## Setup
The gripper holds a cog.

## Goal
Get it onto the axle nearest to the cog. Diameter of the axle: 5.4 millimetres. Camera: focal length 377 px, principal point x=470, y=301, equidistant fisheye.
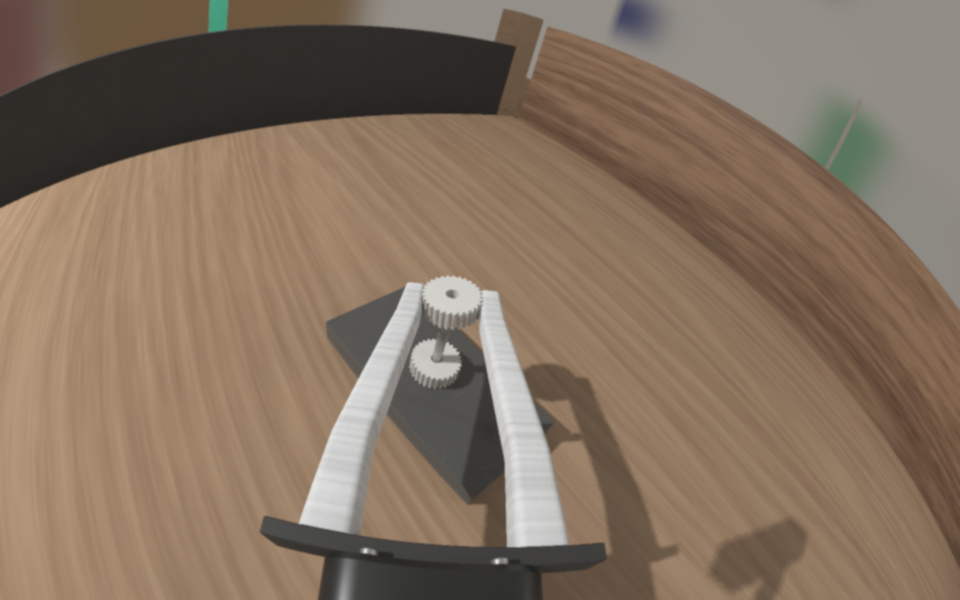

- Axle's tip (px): x=444, y=328
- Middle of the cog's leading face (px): x=450, y=309
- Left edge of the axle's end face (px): x=439, y=327
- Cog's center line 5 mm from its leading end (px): x=451, y=301
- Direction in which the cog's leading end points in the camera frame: [-0.12, 0.76, 0.64]
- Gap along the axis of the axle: 14 mm
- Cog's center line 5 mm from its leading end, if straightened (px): x=452, y=301
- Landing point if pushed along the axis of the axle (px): x=445, y=328

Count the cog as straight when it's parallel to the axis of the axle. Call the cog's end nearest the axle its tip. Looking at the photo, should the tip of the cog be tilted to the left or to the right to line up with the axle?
To the left.

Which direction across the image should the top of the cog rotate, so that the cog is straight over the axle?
Right
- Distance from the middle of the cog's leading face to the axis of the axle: 0 mm
